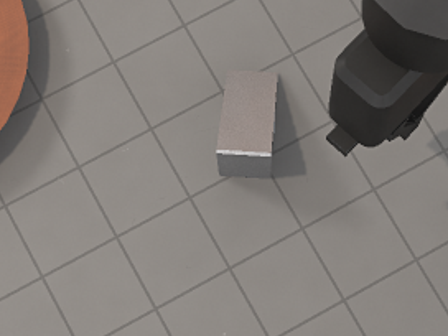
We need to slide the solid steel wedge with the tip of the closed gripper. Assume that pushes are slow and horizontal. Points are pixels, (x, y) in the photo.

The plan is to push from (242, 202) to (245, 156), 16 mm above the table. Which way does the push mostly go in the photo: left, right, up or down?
up

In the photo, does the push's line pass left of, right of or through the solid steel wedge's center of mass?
Through it

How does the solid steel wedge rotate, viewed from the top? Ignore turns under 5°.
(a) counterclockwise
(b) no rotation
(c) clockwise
b
